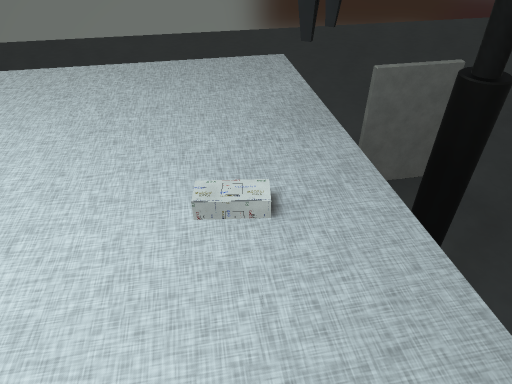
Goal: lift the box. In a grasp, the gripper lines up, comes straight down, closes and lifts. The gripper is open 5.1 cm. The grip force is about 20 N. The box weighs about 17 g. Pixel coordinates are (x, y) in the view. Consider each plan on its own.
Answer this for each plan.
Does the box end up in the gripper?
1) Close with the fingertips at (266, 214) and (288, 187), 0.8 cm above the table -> No.
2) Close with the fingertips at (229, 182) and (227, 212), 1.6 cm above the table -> Yes.
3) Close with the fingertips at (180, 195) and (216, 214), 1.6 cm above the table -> No.
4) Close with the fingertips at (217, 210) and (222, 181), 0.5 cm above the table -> No.
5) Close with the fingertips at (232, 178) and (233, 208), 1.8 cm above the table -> Yes.
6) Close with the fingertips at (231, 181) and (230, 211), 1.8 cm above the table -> Yes.
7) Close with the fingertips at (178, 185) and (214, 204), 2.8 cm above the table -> No.
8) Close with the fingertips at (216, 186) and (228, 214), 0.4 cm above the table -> No.
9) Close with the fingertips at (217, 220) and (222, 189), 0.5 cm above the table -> Yes.
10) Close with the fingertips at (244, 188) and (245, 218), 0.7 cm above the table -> Yes.
